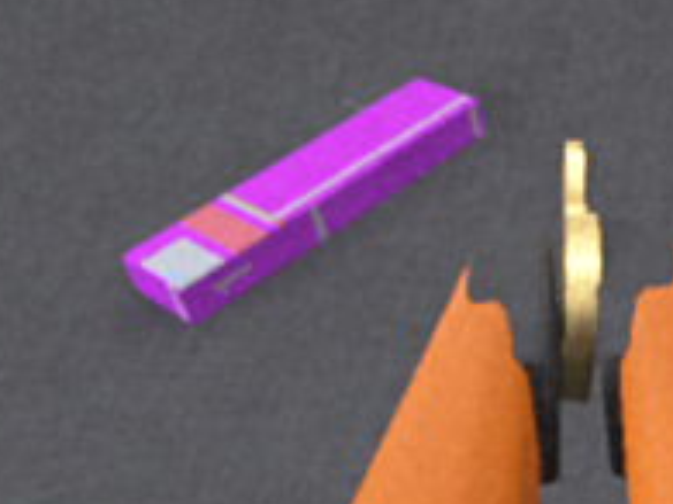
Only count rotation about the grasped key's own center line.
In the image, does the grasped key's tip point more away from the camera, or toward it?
Away
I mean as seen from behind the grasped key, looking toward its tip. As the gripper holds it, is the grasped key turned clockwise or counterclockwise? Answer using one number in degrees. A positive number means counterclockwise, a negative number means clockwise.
-9
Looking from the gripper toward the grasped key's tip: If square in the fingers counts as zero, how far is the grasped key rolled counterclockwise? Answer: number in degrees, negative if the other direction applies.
-9
